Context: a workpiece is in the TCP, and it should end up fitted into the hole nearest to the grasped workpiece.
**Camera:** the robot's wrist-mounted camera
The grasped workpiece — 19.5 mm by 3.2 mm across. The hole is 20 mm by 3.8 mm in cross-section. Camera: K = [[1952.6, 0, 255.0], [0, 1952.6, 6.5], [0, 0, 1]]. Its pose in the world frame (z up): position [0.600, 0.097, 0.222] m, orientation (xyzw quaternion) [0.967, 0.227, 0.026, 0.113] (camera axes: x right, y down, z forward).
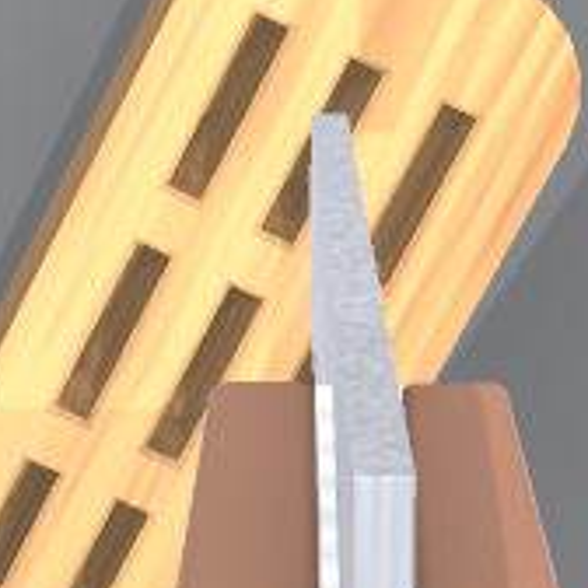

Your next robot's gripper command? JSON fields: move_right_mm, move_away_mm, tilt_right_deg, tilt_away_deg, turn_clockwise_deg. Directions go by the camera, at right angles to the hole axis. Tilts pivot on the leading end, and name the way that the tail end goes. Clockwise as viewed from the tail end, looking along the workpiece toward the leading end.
{"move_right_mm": 0.0, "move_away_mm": 0.0, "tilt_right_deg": 0, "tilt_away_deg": 2, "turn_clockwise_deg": 26}
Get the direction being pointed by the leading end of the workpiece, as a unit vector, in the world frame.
[0.01, -0.03, -1.00]
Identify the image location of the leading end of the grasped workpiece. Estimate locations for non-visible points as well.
(327, 216)
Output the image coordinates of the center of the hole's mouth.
(321, 153)
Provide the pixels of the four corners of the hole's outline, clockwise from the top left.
(350, 58), (384, 75), (293, 246), (259, 231)
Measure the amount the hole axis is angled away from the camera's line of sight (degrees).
18°
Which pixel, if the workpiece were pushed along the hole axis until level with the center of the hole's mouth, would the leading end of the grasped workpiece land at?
(321, 154)
